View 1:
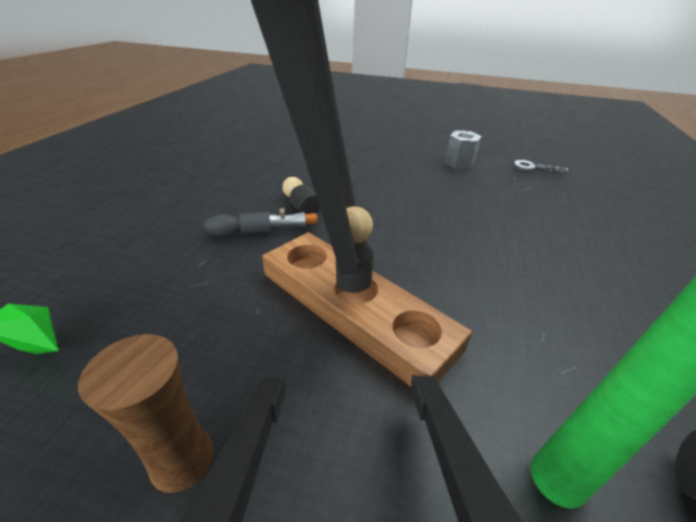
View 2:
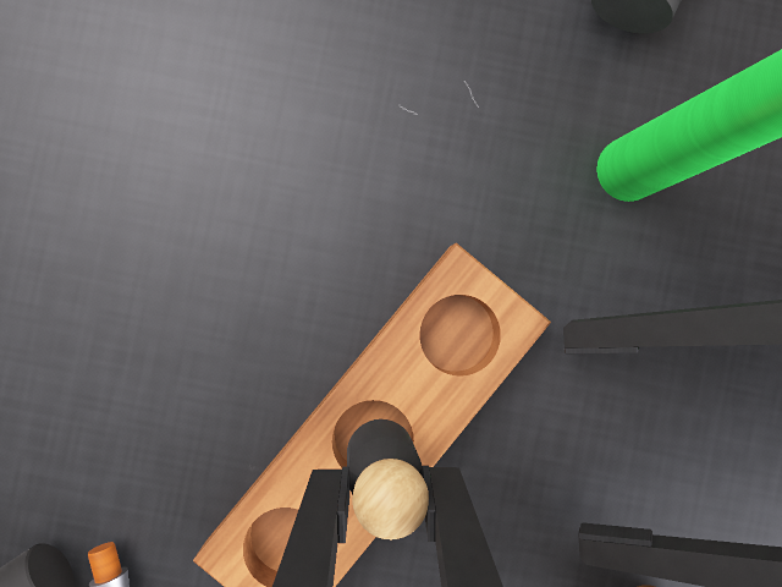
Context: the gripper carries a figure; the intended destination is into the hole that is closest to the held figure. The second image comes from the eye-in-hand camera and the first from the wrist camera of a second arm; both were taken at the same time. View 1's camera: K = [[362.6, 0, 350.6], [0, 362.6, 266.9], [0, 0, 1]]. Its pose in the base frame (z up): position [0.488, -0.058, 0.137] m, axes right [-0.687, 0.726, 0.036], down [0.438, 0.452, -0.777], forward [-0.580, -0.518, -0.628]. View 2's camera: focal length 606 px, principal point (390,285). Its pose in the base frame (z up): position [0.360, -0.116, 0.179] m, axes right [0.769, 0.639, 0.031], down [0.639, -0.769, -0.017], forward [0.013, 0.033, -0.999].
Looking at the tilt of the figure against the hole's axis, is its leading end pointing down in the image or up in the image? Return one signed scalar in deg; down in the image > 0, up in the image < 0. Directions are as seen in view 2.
-2.0
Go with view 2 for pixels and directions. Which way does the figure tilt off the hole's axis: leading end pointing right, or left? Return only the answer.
left
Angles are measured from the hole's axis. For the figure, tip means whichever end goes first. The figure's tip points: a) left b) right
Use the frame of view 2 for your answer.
a
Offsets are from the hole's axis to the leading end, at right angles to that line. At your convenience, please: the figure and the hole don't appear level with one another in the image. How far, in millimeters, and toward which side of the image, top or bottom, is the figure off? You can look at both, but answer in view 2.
Toward the bottom, 1.2 mm
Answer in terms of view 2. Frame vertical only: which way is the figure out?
Toward the bottom
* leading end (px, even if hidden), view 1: (354,280)
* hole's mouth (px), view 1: (356,288)
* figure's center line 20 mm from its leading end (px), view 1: (354,248)
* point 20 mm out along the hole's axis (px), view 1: (358,256)
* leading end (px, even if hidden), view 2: (380,452)
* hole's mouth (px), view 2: (373,441)
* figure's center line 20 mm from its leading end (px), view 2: (386,477)
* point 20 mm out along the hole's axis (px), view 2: (373,461)
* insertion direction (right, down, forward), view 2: [-0.03, 0.02, 1.00]
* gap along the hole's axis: 6.6 mm
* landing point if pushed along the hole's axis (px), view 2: (380,445)
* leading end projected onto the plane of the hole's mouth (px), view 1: (353,290)
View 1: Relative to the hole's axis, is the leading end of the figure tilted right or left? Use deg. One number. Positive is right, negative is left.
+2.0
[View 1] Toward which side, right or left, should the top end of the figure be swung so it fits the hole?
right
